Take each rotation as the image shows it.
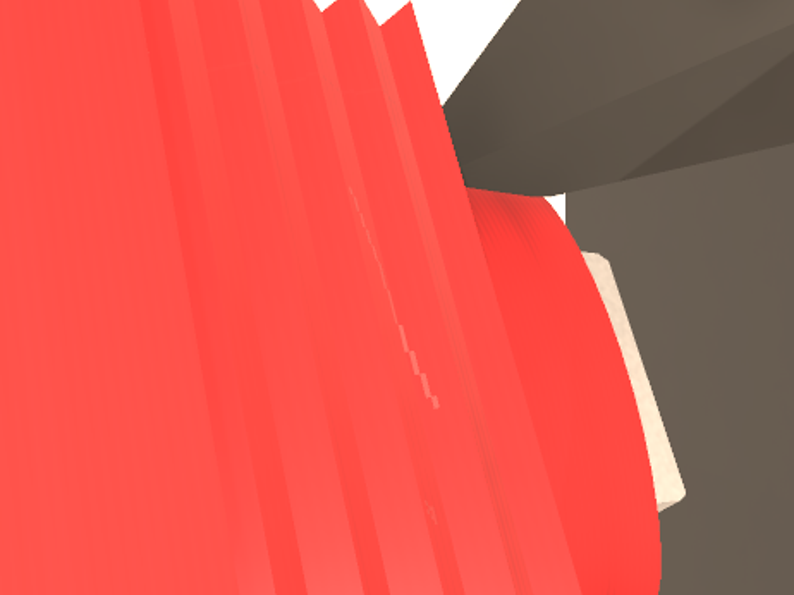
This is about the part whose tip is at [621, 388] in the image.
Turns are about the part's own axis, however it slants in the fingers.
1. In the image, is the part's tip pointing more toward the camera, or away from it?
away

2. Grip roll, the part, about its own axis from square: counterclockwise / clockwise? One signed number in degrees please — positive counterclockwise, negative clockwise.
24.3
